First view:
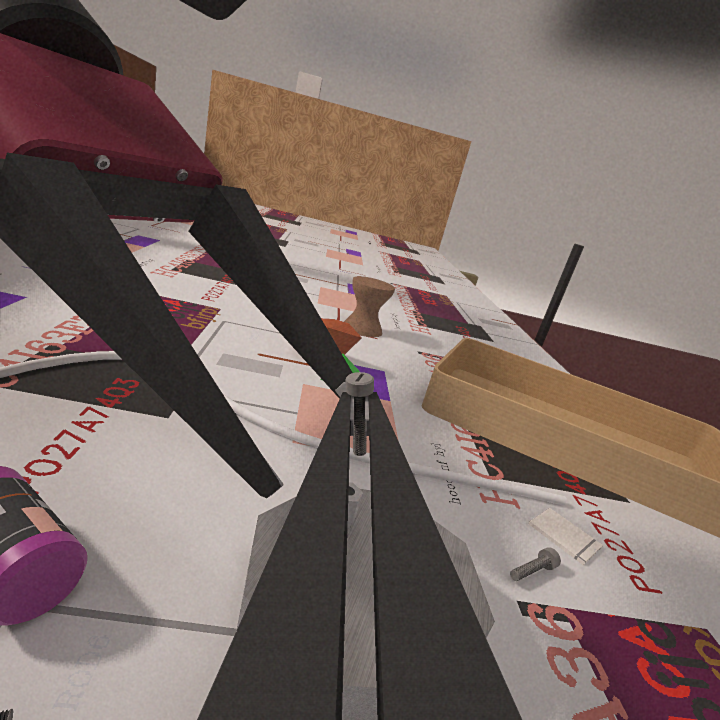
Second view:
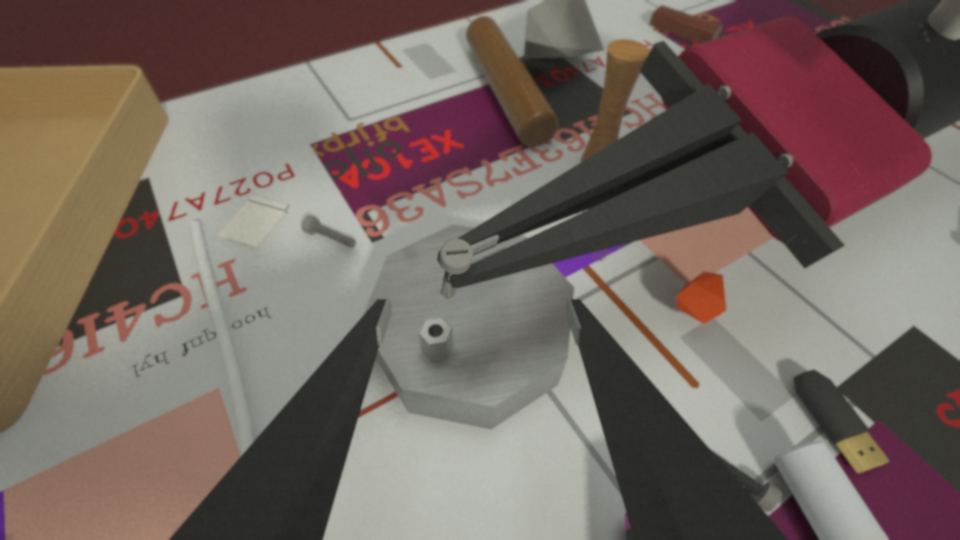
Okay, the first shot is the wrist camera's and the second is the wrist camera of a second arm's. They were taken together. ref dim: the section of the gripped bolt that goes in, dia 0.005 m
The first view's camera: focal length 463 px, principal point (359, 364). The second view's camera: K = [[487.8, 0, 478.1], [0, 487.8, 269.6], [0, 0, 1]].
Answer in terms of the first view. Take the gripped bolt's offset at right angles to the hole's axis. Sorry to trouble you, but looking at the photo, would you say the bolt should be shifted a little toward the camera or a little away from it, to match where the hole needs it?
away
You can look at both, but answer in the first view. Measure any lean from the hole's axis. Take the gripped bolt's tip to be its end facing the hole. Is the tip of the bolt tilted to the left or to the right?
The tip is tilted to the right.
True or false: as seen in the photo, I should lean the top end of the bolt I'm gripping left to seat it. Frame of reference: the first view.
False
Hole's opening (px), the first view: (347, 490)
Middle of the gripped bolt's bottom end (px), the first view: (359, 452)
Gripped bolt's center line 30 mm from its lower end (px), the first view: (359, 377)
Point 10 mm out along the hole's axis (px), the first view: (353, 470)
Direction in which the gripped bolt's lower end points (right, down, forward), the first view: [0.00, 0.91, 0.40]
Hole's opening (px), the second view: (435, 330)
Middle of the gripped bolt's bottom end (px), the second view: (447, 292)
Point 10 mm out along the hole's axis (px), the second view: (434, 316)
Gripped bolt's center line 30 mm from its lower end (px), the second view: (457, 252)
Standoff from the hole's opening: 22.1 mm
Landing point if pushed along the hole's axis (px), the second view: (449, 325)
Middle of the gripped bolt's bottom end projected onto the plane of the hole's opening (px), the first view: (346, 500)
